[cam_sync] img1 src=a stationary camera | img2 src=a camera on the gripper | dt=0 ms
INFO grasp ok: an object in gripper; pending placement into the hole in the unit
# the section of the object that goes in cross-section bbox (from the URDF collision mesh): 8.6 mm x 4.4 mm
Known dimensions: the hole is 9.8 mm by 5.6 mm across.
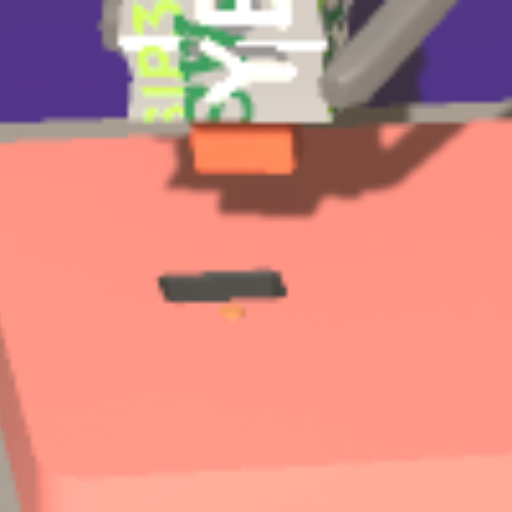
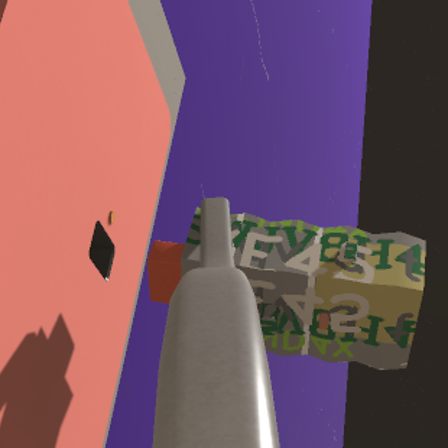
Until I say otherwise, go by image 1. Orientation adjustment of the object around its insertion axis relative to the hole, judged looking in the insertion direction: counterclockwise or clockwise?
counterclockwise
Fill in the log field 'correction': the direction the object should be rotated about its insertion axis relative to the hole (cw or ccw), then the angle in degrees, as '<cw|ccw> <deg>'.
ccw 22
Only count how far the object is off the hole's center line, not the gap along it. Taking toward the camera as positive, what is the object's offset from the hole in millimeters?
-4.0 mm
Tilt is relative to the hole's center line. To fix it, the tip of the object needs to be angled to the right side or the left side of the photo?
It needs to be angled to the left side.
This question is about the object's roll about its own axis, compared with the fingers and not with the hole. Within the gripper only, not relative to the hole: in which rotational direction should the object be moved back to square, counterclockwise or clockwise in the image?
Clockwise
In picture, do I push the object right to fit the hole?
No
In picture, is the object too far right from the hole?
Yes
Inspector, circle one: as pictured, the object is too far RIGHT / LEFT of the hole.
Right
